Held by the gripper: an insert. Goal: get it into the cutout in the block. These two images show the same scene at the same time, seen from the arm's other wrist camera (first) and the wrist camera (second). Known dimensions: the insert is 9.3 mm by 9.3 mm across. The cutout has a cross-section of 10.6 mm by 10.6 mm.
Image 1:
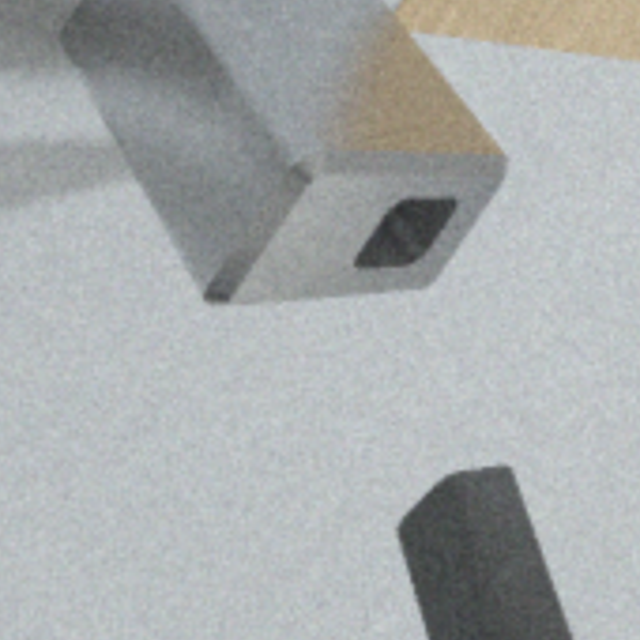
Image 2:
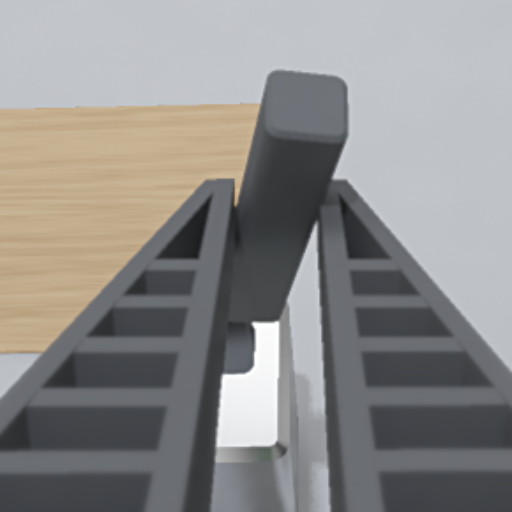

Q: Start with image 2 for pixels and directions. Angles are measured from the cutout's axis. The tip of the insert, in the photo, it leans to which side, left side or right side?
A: left
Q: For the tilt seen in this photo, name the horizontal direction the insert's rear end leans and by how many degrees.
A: Right, 11°
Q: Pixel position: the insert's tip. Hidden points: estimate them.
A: (249, 295)
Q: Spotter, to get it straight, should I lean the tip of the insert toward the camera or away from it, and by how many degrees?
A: Toward the camera, 7°
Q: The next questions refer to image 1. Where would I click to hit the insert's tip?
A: (453, 493)
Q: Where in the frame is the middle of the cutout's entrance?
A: (407, 232)
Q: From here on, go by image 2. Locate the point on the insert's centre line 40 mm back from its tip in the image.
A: (293, 150)
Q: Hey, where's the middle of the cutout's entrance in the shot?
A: (225, 347)
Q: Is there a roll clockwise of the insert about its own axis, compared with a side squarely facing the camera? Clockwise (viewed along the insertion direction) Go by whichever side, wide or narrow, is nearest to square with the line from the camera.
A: no
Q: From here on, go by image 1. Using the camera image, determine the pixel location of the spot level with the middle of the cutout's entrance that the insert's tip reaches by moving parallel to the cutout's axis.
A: (319, 281)
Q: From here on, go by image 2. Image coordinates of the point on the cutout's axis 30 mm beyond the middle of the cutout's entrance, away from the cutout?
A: (209, 257)
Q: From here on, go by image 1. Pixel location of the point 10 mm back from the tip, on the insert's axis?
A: (484, 587)
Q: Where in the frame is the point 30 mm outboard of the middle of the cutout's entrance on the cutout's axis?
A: (536, 416)
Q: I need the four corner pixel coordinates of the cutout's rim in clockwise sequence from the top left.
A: (396, 197), (465, 196), (417, 265), (346, 270)
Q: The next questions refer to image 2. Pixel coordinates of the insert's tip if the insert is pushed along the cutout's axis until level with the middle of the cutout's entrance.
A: (262, 388)
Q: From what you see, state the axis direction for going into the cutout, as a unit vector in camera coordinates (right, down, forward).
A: [0.02, 0.62, 0.78]
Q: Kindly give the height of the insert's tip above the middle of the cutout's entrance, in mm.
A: 31.7 mm
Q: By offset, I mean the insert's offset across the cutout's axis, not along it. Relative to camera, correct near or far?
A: Far
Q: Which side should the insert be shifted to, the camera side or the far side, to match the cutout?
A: The far side, 9.1 mm.
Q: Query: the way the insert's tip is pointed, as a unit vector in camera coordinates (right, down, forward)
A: [-0.18, 0.55, 0.82]
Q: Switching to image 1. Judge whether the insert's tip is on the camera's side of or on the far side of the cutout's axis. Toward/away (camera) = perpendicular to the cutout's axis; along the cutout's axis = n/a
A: camera's side
